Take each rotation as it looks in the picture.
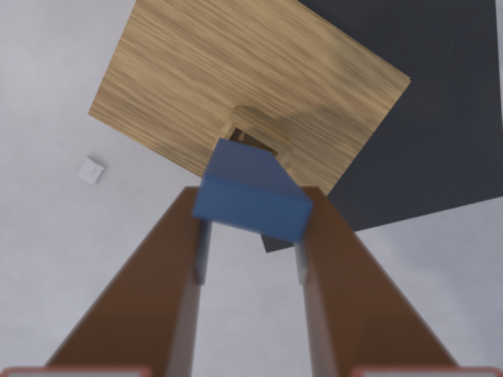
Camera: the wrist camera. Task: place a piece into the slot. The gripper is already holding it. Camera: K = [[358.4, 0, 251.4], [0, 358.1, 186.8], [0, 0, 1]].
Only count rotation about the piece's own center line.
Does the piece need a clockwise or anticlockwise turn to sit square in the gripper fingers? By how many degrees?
anticlockwise, 16°
